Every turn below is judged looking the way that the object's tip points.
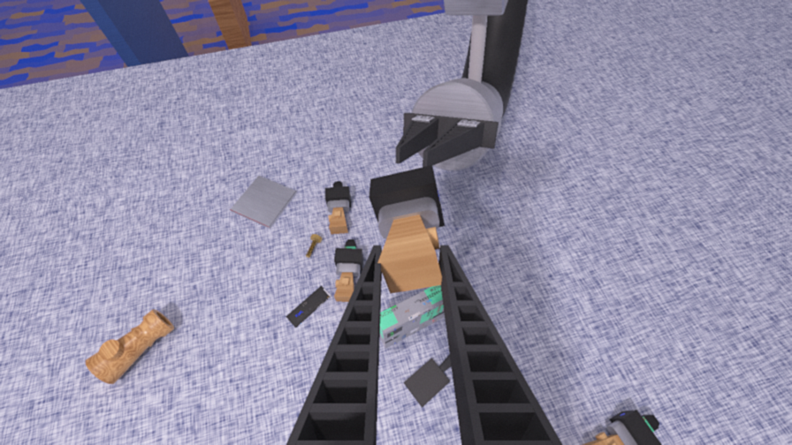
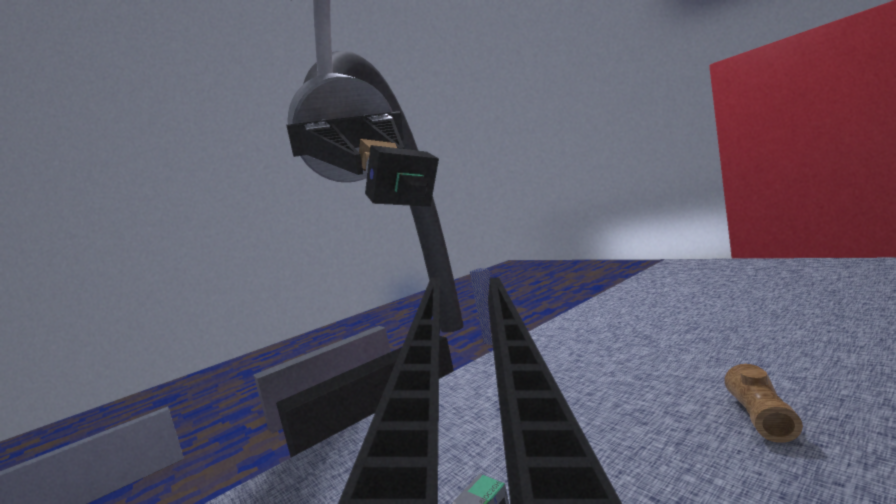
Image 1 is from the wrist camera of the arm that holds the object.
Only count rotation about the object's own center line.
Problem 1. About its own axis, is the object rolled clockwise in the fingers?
no

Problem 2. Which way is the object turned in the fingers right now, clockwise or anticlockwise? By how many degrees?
anticlockwise, 15°
